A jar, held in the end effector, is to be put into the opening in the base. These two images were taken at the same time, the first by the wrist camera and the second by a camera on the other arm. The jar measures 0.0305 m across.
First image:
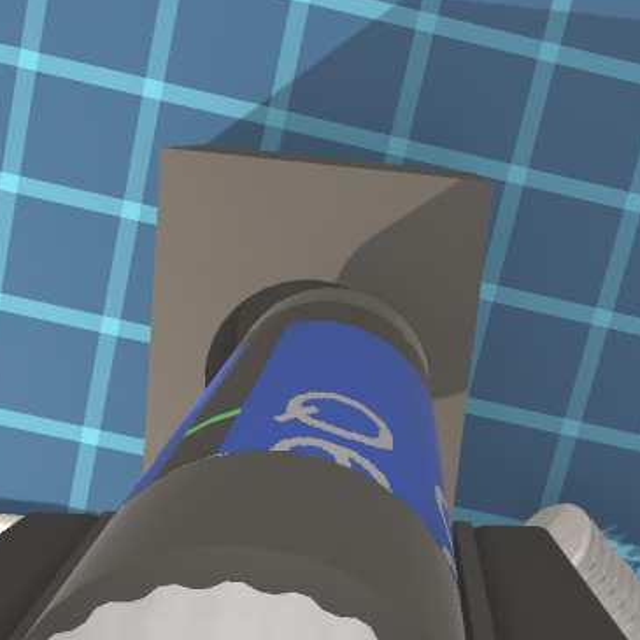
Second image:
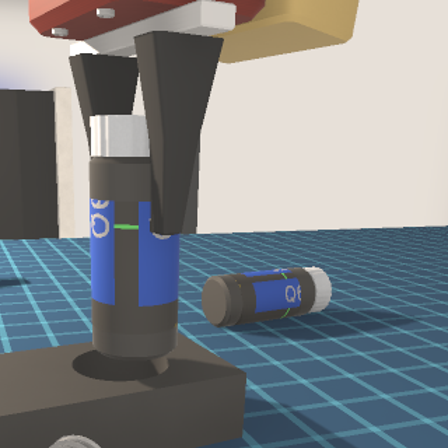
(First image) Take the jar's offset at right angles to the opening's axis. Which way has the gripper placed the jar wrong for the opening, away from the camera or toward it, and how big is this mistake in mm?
Toward the camera, 4 mm.
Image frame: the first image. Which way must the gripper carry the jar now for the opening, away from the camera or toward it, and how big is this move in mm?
Away from the camera, 4 mm.
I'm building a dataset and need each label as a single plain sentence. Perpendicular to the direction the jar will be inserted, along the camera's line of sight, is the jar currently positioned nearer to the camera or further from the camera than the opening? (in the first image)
It is positioned nearer to the camera.
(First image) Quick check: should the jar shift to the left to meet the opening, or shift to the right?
It should shift to the left.
